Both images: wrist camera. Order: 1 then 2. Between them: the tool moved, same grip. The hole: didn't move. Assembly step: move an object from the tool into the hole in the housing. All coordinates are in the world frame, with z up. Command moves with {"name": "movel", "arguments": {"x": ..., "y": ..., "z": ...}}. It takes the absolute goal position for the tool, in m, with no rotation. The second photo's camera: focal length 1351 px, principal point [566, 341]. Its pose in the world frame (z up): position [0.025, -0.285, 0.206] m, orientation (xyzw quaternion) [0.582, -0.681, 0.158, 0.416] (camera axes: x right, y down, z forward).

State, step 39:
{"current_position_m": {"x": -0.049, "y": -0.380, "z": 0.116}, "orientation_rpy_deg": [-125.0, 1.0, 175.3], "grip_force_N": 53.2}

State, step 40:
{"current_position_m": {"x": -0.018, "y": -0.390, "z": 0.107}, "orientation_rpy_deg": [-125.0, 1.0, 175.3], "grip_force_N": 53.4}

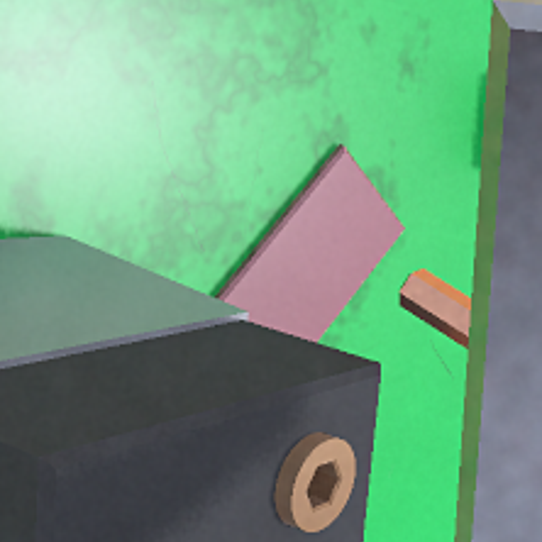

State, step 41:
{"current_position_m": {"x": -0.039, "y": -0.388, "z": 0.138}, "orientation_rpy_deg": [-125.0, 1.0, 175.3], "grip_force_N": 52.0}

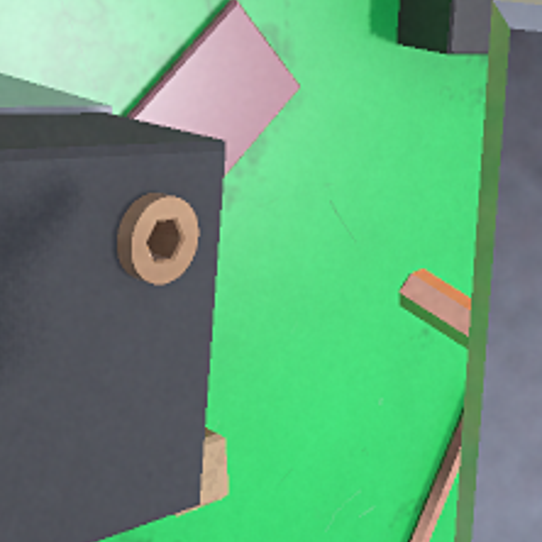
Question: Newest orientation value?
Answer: [-125.0, 1.0, 175.3]
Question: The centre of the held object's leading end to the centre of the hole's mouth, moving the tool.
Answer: {"name": "movel", "arguments": {"x": -0.041, "y": -0.381, "z": 0.103}}
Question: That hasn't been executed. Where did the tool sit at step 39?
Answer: {"x": -0.049, "y": -0.380, "z": 0.116}
